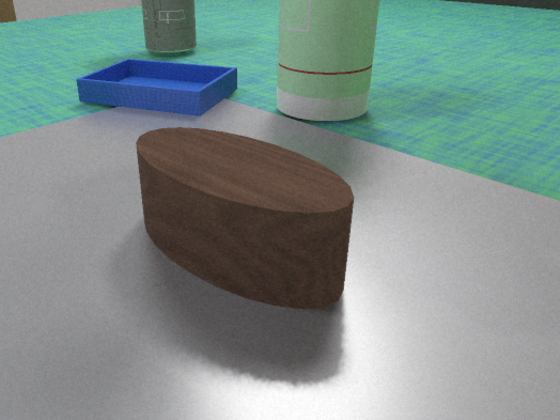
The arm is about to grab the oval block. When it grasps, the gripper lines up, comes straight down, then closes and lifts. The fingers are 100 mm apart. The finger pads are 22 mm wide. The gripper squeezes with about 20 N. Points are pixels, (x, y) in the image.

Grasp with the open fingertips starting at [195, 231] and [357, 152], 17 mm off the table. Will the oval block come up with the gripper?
No
